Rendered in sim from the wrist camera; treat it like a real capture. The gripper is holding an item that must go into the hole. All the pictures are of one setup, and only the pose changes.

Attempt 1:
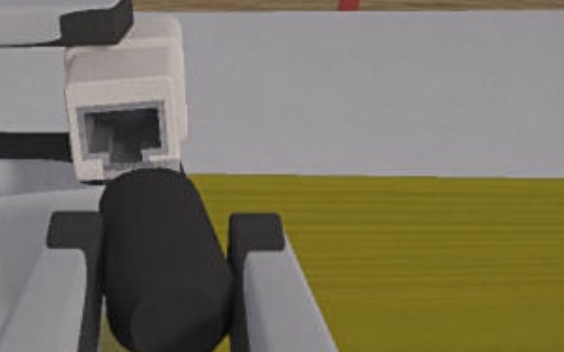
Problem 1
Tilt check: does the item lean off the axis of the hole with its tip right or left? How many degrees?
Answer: 4.5° left
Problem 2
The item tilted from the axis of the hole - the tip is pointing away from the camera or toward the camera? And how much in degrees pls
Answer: 9.2° away
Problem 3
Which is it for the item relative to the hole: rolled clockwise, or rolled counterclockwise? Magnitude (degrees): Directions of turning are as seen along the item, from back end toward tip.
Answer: 1.0° clockwise
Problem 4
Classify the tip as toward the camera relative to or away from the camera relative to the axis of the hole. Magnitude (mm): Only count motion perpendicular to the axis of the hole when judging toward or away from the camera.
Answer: 1.3 mm away
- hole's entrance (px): (122, 130)
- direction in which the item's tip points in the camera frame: [-0.05, -0.38, 0.92]

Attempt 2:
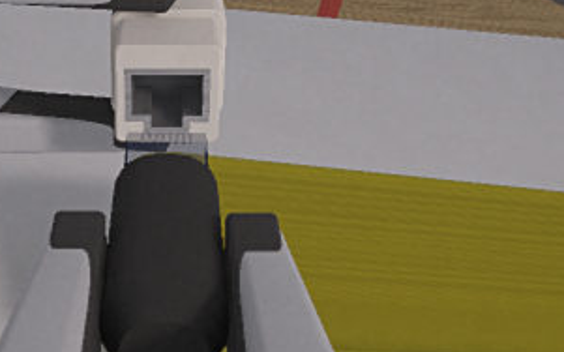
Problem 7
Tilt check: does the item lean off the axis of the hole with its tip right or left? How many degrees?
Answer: 0.0°
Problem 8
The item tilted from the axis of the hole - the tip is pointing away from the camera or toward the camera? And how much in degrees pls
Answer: 0.0°
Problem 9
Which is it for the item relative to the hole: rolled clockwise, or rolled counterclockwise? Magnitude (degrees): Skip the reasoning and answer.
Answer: 0.0°
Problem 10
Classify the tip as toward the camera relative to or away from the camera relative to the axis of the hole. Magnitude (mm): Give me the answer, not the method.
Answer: 0.0 mm
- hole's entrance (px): (167, 95)
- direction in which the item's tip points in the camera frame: [0.04, -0.52, 0.86]

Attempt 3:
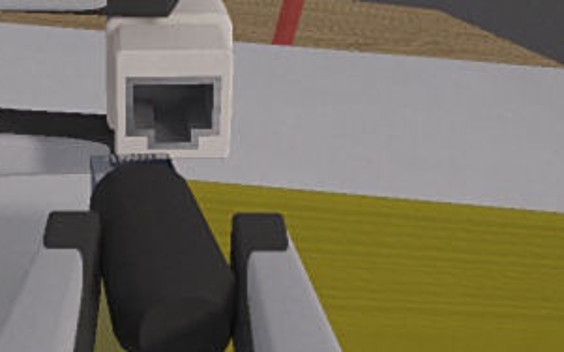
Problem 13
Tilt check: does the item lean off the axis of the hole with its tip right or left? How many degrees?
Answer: 5.9° left
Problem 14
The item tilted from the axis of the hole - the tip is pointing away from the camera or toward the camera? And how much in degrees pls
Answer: 3.7° away
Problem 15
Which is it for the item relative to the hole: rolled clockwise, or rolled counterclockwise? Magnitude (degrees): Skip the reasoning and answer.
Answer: 0.0°
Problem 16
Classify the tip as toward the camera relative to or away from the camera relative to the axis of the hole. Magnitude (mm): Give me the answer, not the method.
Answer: 7.5 mm away
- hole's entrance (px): (173, 106)
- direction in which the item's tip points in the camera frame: [-0.10, -0.42, 0.90]

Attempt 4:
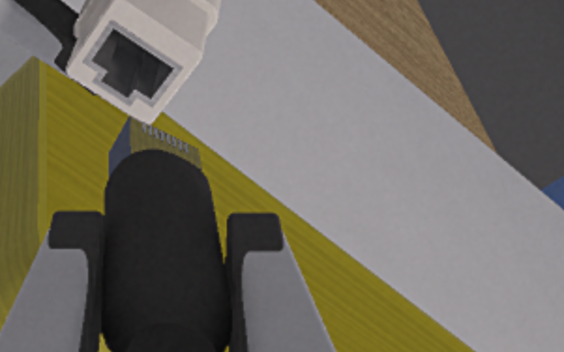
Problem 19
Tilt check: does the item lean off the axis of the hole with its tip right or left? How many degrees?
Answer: 6.8° left
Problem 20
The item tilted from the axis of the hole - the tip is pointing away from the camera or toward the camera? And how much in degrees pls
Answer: 8.6° away
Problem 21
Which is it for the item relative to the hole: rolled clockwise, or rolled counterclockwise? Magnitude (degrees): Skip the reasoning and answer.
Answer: 5.4° counterclockwise
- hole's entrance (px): (132, 64)
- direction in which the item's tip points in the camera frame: [-0.01, -0.53, 0.85]

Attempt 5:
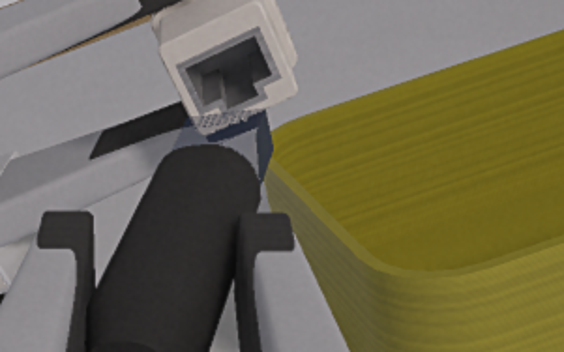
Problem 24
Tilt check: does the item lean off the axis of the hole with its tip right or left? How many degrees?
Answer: 15.1° right
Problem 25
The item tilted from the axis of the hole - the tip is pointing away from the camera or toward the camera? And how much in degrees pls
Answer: 4.8° toward
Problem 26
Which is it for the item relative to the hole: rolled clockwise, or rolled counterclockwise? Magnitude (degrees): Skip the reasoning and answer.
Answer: 12.4° clockwise
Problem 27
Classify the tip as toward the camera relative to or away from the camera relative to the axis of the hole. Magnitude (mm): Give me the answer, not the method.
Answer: 2.3 mm away
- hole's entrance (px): (228, 71)
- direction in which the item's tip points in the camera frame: [0.28, -0.60, 0.75]

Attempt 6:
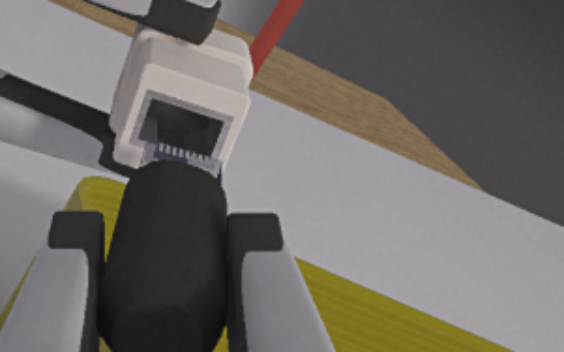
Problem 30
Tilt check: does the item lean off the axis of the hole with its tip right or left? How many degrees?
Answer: 2.7° right
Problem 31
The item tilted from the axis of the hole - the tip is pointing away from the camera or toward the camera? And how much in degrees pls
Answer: 3.0° away
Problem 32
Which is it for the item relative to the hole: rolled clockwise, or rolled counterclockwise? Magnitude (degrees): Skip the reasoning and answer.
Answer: 3.2° counterclockwise
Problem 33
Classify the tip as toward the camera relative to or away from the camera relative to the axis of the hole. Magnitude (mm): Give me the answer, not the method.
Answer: 2.0 mm away
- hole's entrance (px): (180, 130)
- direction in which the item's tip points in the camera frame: [0.09, -0.44, 0.89]

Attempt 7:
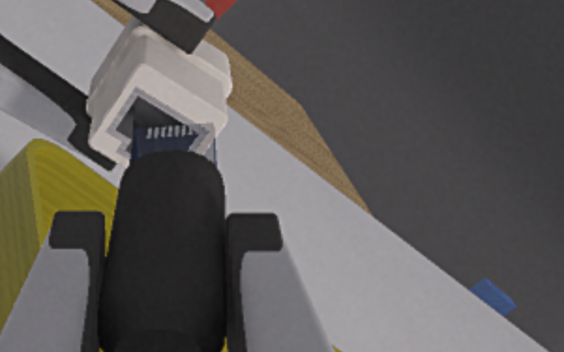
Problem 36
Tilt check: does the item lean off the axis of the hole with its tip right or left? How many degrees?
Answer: 2.2° right
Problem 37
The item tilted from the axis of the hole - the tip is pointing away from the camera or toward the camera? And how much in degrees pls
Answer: 2.2° toward
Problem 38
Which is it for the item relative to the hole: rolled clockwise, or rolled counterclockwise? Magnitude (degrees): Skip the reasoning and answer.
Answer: 38.9° counterclockwise
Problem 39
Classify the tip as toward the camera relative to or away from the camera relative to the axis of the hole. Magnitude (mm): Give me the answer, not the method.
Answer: 5.4 mm toward
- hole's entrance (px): (157, 131)
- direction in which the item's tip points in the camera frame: [0.08, -0.55, 0.83]

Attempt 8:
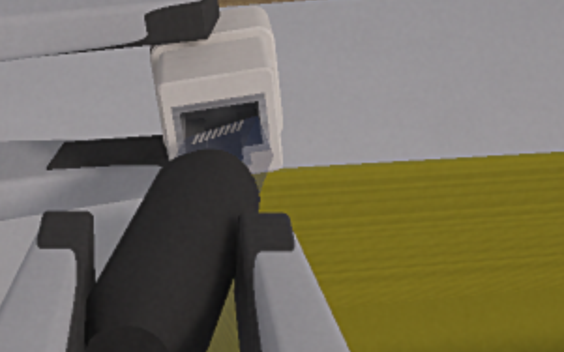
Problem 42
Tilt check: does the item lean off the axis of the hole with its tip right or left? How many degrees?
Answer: 14.2° right
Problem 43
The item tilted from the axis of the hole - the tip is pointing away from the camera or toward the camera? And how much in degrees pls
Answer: 0.8° toward
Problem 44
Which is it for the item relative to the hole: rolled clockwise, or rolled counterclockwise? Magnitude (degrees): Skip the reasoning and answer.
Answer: 14.5° counterclockwise
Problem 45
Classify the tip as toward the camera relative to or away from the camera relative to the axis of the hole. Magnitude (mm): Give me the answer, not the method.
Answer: 1.2 mm toward
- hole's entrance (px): (221, 128)
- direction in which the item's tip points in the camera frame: [0.28, -0.54, 0.79]
